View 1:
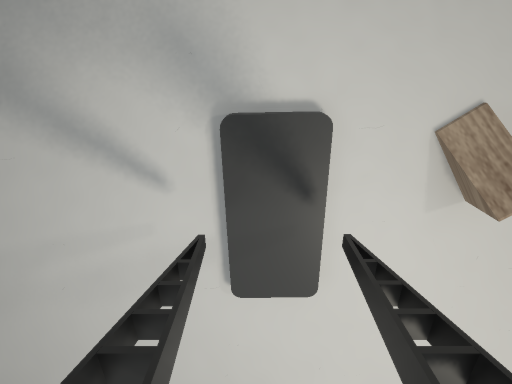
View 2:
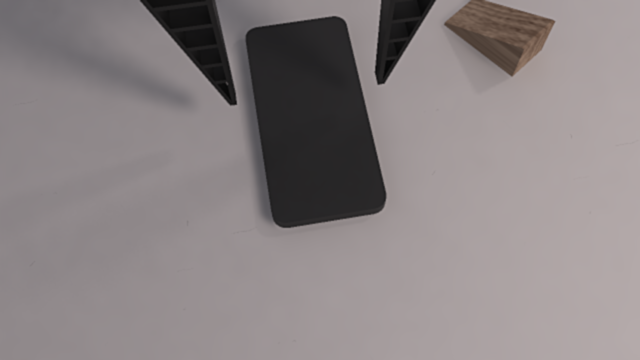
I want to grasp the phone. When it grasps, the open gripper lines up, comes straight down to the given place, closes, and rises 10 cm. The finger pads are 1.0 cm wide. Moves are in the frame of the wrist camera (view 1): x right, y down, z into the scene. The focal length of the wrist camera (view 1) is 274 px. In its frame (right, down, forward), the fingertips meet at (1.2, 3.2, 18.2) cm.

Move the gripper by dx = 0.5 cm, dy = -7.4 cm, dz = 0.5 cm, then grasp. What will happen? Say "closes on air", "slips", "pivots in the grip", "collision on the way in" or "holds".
holds

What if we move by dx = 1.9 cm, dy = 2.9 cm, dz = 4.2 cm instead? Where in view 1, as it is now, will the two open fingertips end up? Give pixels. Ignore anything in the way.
(238, 266) and (349, 266)

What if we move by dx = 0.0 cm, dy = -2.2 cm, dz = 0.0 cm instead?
(205, 208) and (342, 207)

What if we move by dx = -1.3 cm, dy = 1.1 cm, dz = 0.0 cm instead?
(185, 256) and (322, 256)

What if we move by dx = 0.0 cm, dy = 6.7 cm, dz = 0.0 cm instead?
(205, 341) and (342, 341)
